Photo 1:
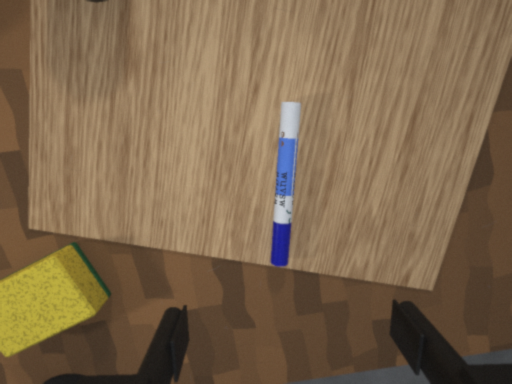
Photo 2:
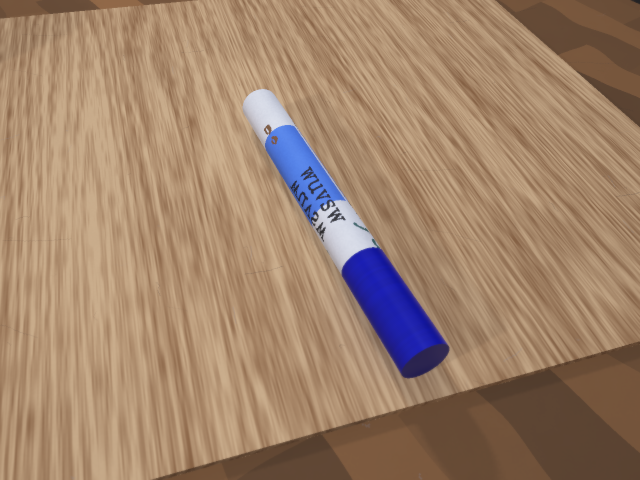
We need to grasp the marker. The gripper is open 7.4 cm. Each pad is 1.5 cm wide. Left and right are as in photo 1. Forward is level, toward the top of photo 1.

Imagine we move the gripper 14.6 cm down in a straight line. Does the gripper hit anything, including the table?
No
